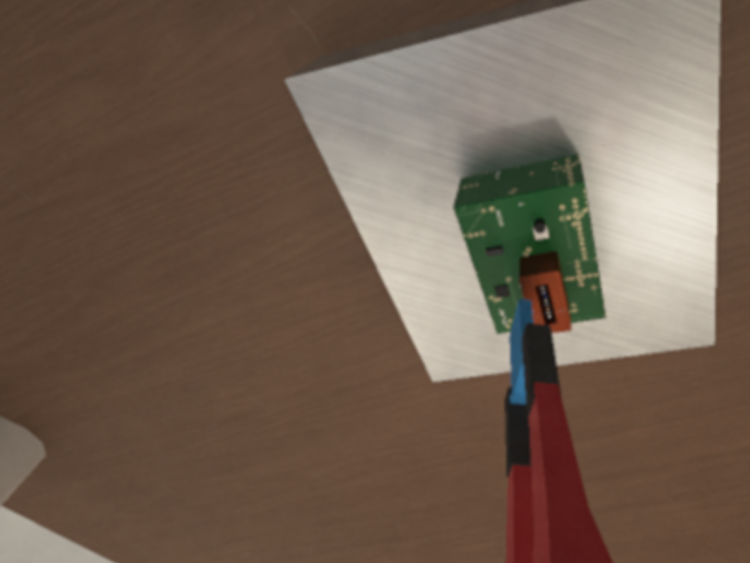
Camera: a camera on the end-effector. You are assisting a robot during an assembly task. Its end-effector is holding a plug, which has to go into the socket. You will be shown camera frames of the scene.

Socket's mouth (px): (546, 305)
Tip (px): (519, 319)
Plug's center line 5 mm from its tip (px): (520, 328)
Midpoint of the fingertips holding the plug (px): (526, 365)
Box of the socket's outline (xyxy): [534, 283, 557, 325]
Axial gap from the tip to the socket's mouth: 5 mm
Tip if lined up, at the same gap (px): (546, 315)
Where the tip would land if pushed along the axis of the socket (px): (520, 309)

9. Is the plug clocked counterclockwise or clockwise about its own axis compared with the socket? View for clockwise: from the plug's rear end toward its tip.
Clockwise

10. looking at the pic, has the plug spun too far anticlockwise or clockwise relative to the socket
clockwise

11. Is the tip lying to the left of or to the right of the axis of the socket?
Left

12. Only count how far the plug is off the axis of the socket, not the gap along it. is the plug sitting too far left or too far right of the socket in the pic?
too far left

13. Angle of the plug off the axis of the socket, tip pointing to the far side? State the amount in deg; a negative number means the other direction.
1

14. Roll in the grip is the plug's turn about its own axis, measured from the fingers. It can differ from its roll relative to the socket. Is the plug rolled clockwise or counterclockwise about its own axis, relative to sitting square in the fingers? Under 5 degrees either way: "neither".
neither

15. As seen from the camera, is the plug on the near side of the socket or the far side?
far

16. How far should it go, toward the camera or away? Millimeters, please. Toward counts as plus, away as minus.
+2 mm
